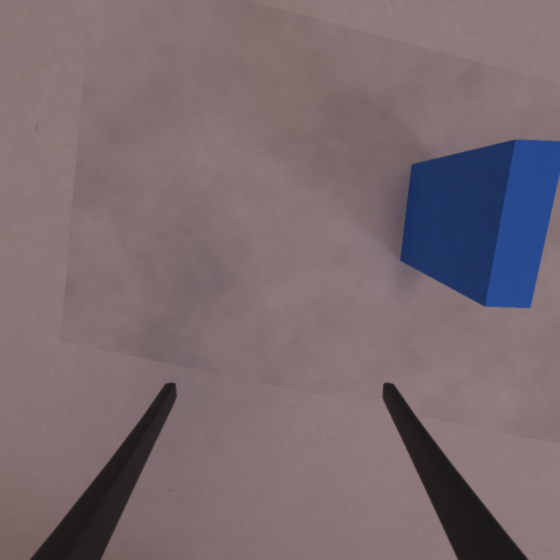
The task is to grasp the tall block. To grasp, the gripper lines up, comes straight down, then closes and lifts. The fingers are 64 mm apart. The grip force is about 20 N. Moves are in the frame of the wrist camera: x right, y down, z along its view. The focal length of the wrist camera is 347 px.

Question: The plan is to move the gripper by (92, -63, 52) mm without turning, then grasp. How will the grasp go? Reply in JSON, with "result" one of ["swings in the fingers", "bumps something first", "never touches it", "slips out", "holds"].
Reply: {"result": "holds"}

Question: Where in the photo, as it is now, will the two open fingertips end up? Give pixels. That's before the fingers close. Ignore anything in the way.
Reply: (410, 216) and (549, 216)

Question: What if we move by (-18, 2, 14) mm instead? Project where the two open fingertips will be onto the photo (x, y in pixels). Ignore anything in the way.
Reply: (137, 382) and (319, 382)

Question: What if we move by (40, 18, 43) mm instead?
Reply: (297, 400) and (444, 400)
